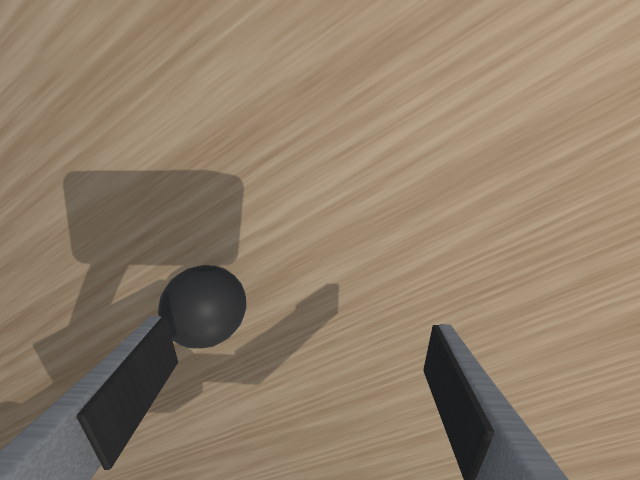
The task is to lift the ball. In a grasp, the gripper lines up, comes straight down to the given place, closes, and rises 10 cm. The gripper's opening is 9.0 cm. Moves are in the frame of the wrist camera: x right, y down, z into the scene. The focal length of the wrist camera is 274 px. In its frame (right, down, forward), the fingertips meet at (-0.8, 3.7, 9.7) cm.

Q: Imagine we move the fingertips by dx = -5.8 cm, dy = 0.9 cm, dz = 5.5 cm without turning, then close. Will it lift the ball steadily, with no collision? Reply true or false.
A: true

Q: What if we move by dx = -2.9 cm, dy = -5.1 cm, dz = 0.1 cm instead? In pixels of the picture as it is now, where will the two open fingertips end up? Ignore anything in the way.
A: (95, 198) and (343, 201)

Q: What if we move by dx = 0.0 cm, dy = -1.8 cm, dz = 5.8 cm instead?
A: (227, 270) and (386, 274)

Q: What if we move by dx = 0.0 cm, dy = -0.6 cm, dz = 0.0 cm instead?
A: (173, 322) and (427, 329)

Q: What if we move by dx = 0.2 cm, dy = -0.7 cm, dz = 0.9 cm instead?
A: (190, 314) and (423, 320)

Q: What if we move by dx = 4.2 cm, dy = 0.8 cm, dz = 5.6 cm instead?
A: (301, 317) and (464, 321)

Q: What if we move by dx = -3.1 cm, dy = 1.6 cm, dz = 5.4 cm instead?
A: (169, 334) and (331, 338)

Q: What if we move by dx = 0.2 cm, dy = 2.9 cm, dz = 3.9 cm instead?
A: (219, 369) and (401, 375)

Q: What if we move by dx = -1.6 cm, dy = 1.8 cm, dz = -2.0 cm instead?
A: (80, 427) and (399, 440)
